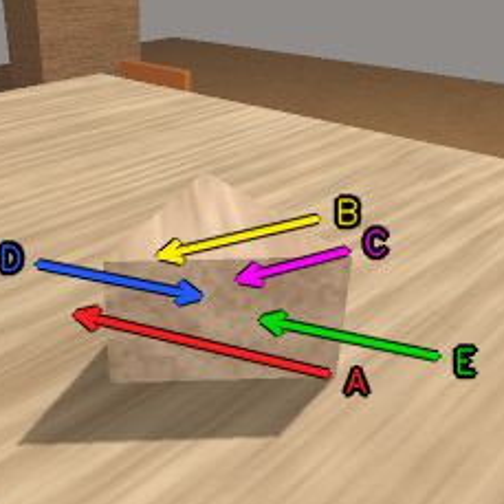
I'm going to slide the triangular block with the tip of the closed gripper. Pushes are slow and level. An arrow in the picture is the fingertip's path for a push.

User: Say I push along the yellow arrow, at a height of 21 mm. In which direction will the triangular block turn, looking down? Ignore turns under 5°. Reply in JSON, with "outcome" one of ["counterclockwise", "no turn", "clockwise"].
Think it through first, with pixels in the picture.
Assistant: The push goes from (316, 219) to (161, 255).
In the picture, it goes mostly left.
The center of mass is at (216, 281). Projected to the push's height, it's at (217, 269).
The push's line passes above the center of mass.
Pushing left, above the center of mass, turns it counterclockwise.
Answer: {"outcome": "counterclockwise"}
